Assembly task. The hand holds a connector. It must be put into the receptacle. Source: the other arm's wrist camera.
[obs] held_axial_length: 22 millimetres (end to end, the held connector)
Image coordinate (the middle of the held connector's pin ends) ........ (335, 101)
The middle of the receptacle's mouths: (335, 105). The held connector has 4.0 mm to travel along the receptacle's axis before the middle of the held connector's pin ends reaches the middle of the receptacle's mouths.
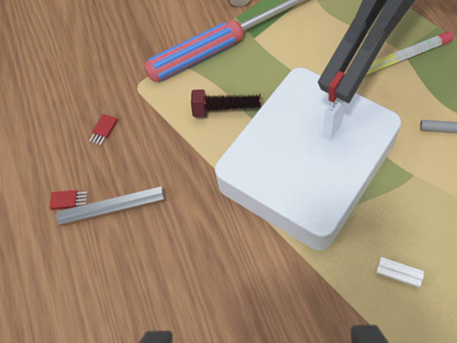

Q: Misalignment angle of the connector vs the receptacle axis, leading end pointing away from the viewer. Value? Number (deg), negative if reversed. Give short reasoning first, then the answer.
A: If it were straight, the connector would be seen about 36° from end-on
It's seen about 32° from end-on
Its rear end leans 36 - 32 = 4° toward the viewer, so its leading end points away from the viewer
Final answer: +4
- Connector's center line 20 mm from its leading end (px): (336, 81)
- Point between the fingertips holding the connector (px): (333, 93)
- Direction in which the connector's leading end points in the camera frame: [0.07, 0.48, 0.87]
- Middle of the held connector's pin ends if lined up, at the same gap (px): (335, 101)
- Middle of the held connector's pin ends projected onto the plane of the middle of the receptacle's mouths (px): (335, 105)
